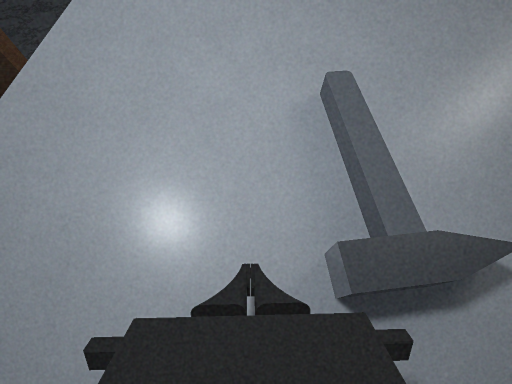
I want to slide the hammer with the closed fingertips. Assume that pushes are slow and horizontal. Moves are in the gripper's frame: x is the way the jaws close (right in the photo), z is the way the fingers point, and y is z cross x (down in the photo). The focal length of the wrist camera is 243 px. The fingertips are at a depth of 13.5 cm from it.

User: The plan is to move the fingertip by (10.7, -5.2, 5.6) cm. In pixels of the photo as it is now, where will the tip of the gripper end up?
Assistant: (399, 155)

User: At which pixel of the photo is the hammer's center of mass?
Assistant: (400, 249)

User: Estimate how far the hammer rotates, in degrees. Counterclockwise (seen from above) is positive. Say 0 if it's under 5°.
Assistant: -51

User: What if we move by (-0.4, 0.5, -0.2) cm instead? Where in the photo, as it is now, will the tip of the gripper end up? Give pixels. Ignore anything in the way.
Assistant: (243, 277)

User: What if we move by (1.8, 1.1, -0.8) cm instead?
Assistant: (285, 293)

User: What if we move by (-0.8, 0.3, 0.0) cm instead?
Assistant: (235, 272)

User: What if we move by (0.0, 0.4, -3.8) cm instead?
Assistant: (251, 333)
